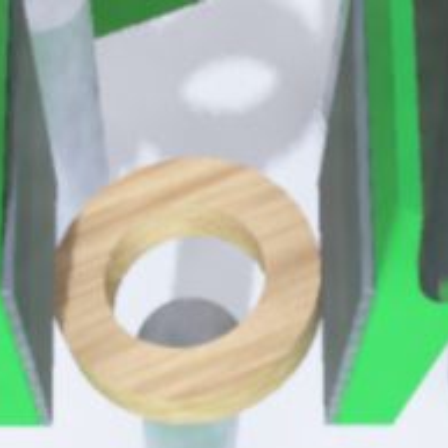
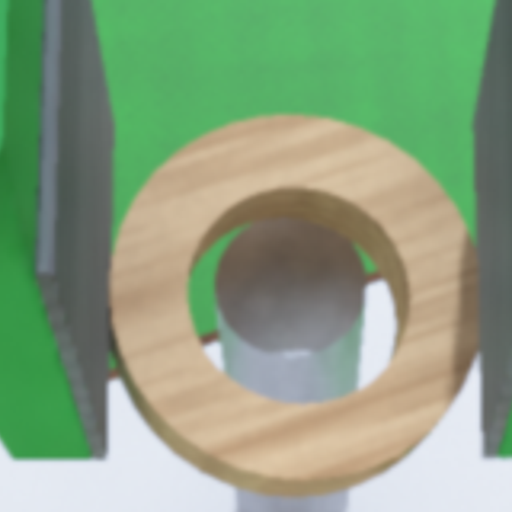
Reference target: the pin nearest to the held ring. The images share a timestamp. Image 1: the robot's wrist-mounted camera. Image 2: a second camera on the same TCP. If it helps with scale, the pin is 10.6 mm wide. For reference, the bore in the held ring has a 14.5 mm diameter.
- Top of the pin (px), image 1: (190,349)
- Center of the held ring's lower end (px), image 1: (191,305)
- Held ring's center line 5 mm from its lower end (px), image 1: (184,278)
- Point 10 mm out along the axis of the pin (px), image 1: (190,305)
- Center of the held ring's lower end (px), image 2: (288,321)
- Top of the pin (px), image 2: (290,284)
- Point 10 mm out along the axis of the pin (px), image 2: (290,219)
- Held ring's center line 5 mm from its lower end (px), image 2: (298,297)
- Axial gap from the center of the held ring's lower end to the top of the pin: 2.0 mm
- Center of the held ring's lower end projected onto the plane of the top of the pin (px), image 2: (288,332)
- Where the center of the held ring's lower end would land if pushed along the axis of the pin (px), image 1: (191,313)
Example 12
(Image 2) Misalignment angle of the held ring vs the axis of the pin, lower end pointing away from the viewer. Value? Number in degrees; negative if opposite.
5
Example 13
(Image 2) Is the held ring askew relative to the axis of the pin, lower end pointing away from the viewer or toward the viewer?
Away
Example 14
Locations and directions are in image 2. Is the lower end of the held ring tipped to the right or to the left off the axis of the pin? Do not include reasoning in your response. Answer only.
Left
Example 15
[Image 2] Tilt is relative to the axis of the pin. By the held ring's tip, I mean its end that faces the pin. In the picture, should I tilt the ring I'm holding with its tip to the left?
No
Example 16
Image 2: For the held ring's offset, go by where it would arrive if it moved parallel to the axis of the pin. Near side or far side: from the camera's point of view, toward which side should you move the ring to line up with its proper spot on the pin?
Far side
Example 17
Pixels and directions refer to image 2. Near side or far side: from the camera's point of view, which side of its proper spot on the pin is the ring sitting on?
Near side
